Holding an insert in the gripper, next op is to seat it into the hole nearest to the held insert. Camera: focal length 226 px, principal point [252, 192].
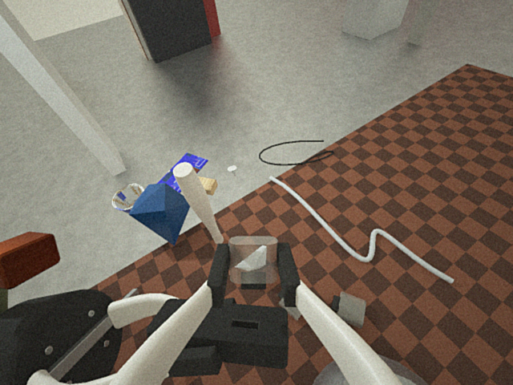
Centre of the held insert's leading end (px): [253, 287]
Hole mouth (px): [244, 323]
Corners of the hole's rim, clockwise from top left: [232, 319], [258, 321], [257, 328], [230, 325]
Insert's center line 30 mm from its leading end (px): [253, 243]
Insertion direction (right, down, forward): [0.00, 0.97, 0.23]
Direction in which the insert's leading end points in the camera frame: [0.00, 0.97, 0.23]
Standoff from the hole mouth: 21.6 mm
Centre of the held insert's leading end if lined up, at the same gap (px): [244, 293]
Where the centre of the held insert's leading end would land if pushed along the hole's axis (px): [253, 317]
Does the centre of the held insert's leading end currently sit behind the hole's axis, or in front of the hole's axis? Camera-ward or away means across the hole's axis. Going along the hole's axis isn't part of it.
Behind
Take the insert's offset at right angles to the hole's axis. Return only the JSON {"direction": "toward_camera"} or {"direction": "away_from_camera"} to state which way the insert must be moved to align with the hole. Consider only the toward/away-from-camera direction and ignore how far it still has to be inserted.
{"direction": "toward_camera"}
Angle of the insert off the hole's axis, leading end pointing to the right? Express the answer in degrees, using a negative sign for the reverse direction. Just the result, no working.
0
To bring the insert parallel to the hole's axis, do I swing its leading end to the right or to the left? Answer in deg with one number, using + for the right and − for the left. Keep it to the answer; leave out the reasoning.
0
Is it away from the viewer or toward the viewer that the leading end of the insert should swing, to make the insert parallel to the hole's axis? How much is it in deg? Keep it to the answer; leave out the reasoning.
0 deg
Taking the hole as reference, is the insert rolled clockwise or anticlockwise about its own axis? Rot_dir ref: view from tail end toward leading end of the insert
Anticlockwise
